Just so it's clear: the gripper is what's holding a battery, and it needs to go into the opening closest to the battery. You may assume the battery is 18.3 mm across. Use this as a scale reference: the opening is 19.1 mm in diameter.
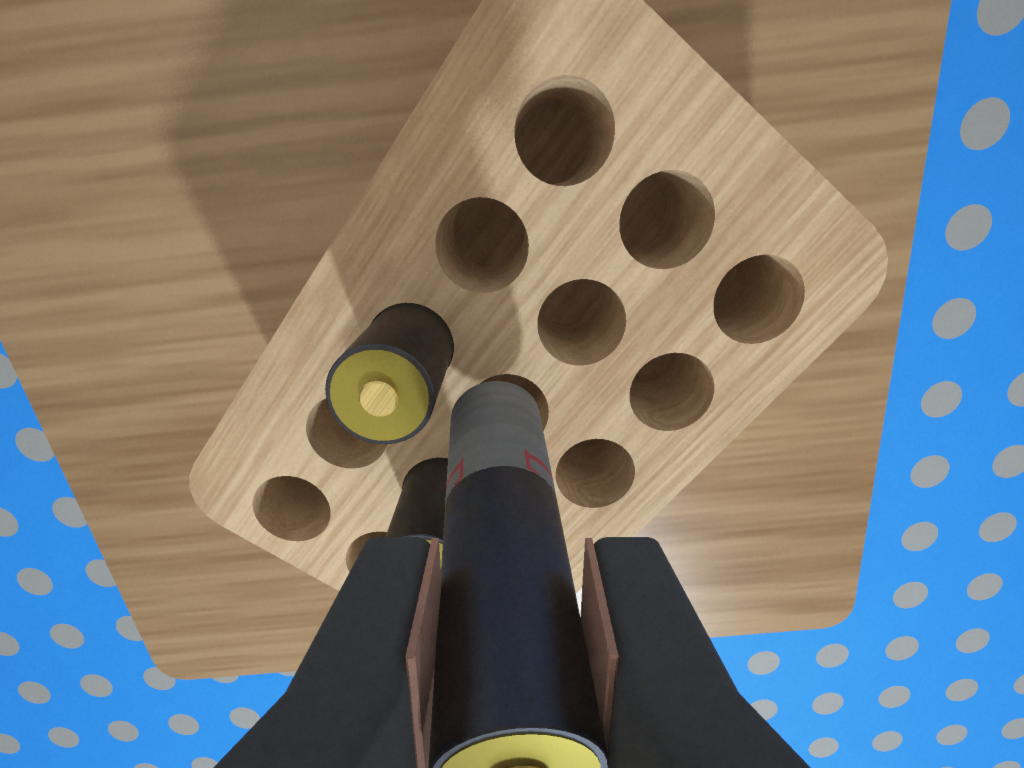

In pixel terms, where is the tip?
(495, 418)

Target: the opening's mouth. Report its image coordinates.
(507, 413)

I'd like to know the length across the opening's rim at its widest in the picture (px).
83 px

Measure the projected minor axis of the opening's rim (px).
75 px

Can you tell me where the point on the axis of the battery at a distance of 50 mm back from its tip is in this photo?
(510, 641)

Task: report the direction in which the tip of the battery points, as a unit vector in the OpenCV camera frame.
[-0.06, -0.50, 0.86]

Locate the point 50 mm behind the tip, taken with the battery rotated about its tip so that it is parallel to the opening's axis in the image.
(483, 597)

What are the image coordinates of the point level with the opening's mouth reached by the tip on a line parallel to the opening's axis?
(497, 397)

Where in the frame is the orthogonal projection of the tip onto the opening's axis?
(506, 435)

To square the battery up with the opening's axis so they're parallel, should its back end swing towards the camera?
Yes

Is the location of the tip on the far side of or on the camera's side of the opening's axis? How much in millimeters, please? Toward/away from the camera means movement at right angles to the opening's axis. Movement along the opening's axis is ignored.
Camera's side, 3.8 mm
